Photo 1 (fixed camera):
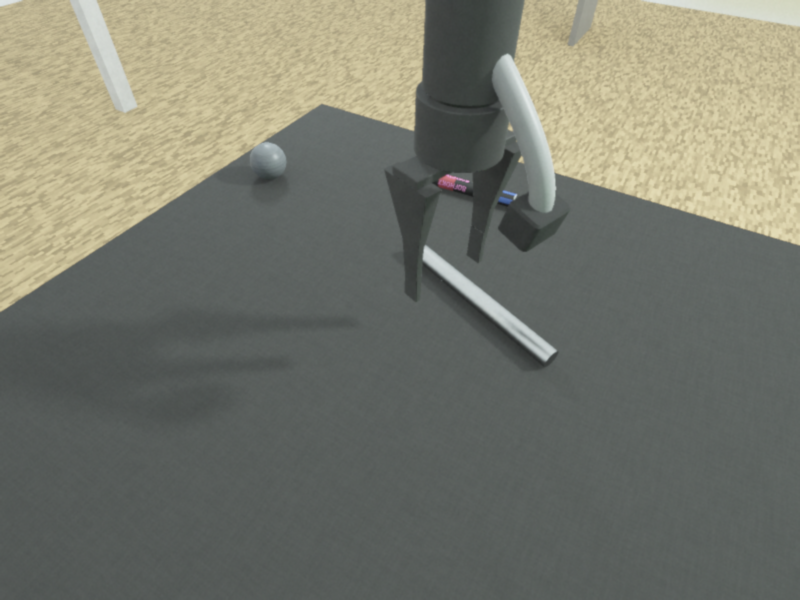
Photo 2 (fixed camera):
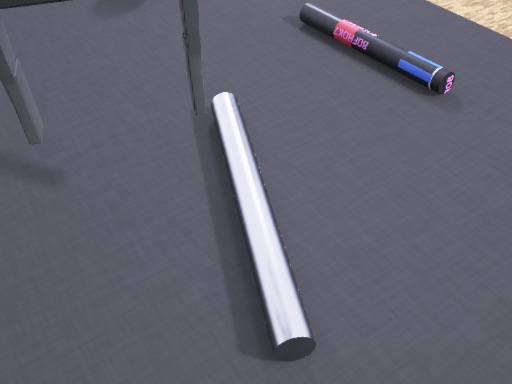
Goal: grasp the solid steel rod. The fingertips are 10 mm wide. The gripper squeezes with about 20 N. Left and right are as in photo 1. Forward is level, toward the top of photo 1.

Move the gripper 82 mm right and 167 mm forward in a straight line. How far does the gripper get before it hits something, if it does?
All the way
